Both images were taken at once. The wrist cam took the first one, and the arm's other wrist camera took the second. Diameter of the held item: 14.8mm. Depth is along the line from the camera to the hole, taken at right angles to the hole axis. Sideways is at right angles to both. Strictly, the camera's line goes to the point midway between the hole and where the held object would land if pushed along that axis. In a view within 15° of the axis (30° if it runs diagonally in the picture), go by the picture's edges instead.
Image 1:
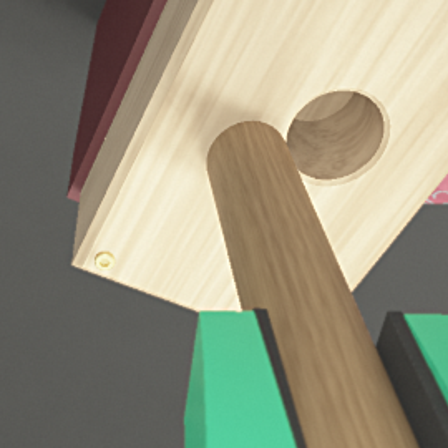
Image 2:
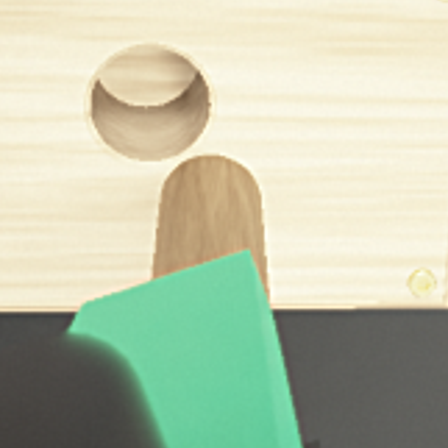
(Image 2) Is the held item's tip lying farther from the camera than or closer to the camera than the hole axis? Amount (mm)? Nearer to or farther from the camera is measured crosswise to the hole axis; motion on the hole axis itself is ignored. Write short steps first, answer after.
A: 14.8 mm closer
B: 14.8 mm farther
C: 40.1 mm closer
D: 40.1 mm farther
Image 2: tip at (210, 199), hole at (150, 107)
Image 1: tip at (245, 157), hole at (335, 139)
Let g be the gap along the axis, d the offset away from image 2's camera, and s the offset to the right in image 2
s ≈ 6.8 mm
In image 2 it looks 14.2 mm out along the axis: 0.33 g + 0.94 d - 0.05 s = 14.2
In image 1 it looks -3.2 mm out along the axis: 0.49 g - 0.58 d + 0.65 s = -3.2
Solving: g = 1.9 mm, d = 14.8 mm
Answer: B

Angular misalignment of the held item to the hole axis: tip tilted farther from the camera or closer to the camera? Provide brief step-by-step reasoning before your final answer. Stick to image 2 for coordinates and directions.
If it were straight, the held item would be seen about 24° from end-on
It's seen about 21° from end-on
Its rear end leans 24 - 21 = 3° closer to the camera, so its tip points farther from the camera
Answer: Farther

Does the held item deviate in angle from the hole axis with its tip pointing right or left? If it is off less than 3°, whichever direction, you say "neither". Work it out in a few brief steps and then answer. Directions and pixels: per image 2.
Tip at (210, 199)
20 mm back along its center line: (210, 254)
If it were straight, that would be at (221, 259)
The difference has a component of 10.6 px left
At about 7.57 px/mm, that's 10.6 / 7.57 = 1.4 mm
Its rear end leans asin(1.4 / 20) = 4° that way, so its tip points right
Answer: Right
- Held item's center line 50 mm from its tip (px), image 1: (299, 316)
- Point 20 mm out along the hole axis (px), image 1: (354, 196)
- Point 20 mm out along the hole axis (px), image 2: (155, 158)
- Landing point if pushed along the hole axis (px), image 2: (209, 194)
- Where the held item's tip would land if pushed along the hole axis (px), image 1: (245, 152)
